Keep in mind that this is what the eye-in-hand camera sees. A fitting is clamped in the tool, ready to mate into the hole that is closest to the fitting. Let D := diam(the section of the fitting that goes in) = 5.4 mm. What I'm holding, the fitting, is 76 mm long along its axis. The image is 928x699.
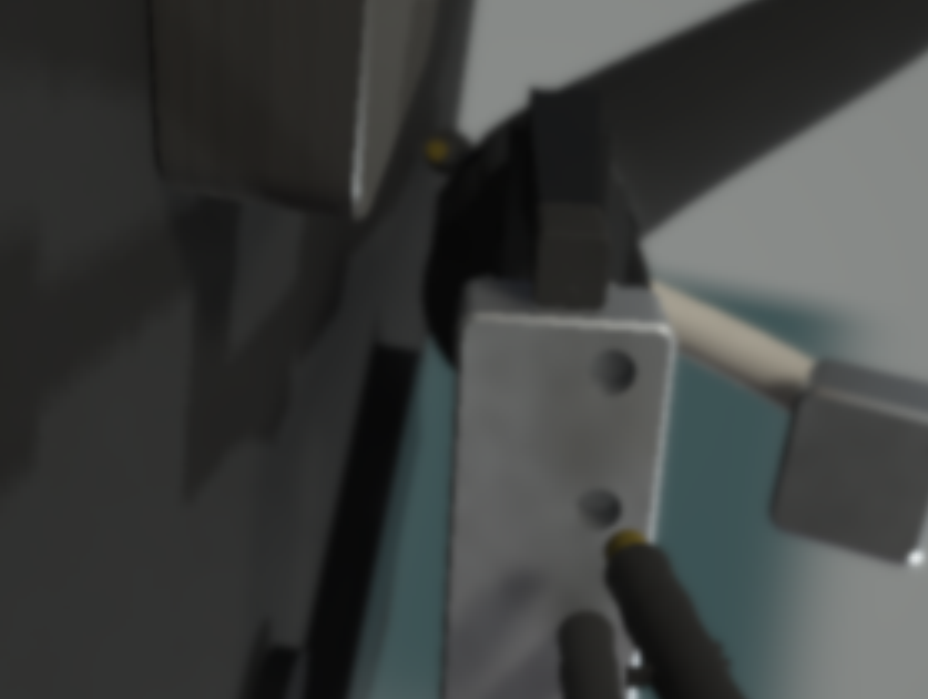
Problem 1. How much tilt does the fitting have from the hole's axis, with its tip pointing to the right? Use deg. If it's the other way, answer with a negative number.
-9
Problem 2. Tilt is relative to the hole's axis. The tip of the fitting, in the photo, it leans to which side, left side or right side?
left
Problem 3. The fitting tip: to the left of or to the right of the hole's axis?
right
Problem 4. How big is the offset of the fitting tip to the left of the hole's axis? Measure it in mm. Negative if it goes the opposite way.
-2.6
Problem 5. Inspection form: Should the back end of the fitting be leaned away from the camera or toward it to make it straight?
The back end should be leaned 2° toward the camera.
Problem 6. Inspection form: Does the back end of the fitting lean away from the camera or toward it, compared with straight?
The back end leans 2° away from the camera.
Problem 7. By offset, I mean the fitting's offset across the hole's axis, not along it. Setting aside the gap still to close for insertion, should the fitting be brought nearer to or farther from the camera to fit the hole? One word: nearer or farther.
farther
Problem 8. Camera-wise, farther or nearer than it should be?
Nearer
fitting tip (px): (625, 548)
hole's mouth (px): (598, 510)
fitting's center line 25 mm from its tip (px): (685, 670)
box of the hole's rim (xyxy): [574, 488, 621, 531]
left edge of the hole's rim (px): (575, 513)
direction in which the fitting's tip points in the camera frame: [-0.16, -0.36, 0.92]
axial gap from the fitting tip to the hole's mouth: 14.2 mm
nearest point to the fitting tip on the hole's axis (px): (606, 564)
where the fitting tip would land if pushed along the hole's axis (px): (616, 495)
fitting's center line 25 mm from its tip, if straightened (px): (647, 669)
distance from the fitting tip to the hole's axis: 3.1 mm
